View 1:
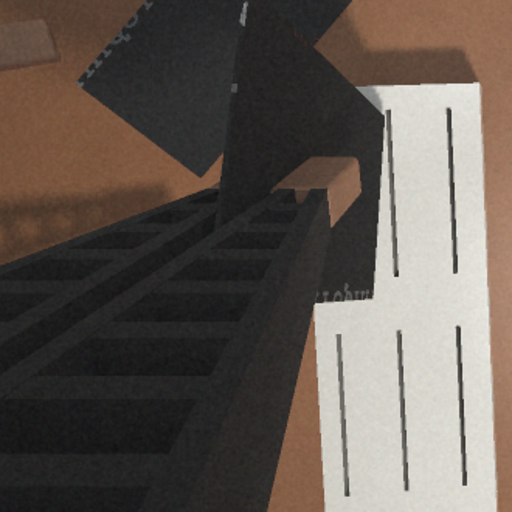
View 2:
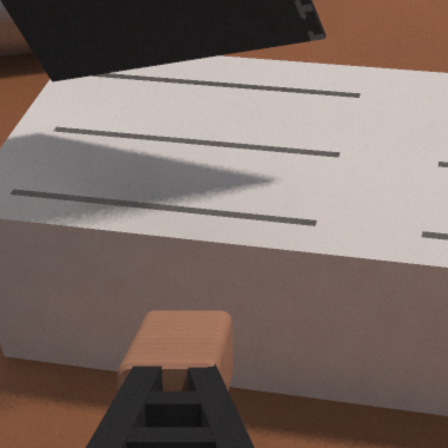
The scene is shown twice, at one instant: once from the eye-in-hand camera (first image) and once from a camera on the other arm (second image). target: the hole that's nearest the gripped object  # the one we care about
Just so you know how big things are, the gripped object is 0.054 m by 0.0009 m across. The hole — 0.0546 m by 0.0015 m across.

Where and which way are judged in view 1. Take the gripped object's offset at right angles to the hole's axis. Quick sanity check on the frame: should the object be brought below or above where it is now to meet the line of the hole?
Above
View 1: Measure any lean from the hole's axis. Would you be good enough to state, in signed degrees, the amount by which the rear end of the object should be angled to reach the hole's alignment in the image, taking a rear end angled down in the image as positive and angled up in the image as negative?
+16°
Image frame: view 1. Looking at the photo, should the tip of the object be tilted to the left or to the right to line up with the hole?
To the left.
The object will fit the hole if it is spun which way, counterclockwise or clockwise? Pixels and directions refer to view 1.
counterclockwise
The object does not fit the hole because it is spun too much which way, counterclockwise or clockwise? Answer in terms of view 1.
clockwise
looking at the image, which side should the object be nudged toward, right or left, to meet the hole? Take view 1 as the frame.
right
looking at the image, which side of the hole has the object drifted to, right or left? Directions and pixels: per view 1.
left
